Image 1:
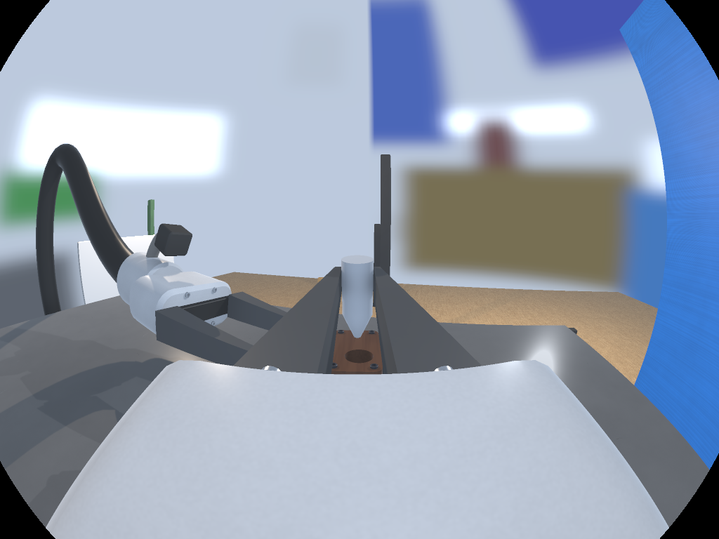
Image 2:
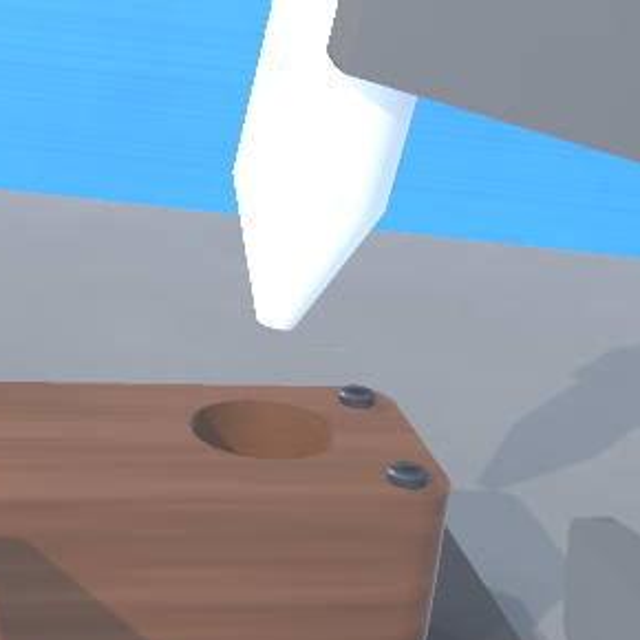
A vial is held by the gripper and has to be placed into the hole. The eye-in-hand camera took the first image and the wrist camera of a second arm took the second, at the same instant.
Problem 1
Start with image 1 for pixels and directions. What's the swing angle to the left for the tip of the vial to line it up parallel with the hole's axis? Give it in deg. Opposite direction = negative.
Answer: 0
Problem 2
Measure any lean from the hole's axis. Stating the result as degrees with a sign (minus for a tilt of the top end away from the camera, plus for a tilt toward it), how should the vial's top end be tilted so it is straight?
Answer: -9°
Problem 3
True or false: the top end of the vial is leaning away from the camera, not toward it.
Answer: False
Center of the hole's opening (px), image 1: [359, 355]
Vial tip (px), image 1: [357, 336]
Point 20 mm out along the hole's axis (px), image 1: [359, 328]
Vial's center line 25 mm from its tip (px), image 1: [357, 301]
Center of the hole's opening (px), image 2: [264, 428]
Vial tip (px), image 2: [275, 322]
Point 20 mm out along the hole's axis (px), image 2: [279, 279]
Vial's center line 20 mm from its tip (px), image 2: [316, 164]
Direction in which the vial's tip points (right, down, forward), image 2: [-0.24, 0.88, 0.41]
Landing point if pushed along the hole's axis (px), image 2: [264, 432]
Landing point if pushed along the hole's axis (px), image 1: [357, 355]
